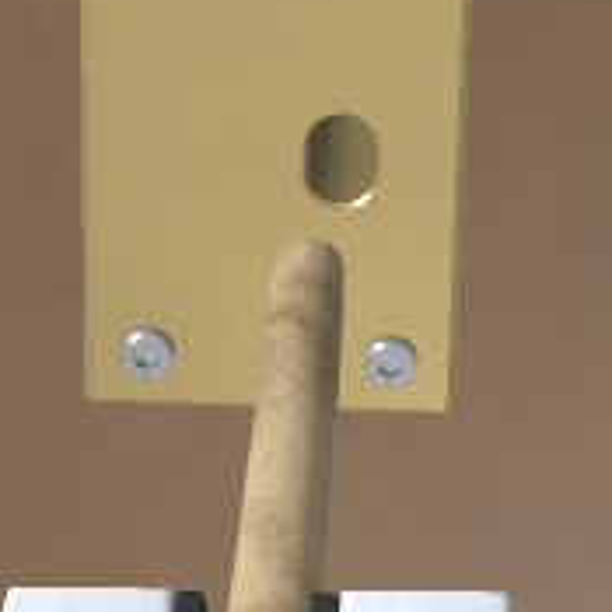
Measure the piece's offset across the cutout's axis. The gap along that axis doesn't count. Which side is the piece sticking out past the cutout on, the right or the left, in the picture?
left

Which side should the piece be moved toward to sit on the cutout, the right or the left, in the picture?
right

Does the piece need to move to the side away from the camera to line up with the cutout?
No

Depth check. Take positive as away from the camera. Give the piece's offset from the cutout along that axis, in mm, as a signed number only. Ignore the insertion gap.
+2.9
